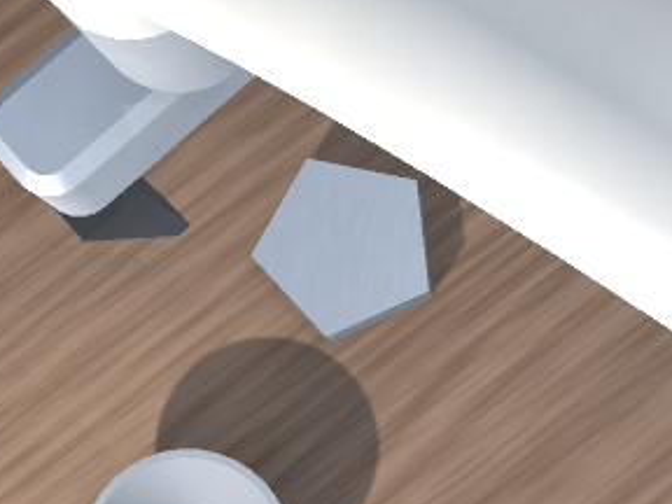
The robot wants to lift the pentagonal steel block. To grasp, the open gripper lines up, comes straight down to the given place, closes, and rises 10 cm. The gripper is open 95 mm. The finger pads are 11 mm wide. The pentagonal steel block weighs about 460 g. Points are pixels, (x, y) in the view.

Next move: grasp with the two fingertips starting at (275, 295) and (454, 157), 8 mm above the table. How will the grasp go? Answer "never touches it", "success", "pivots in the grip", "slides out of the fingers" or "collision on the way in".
success
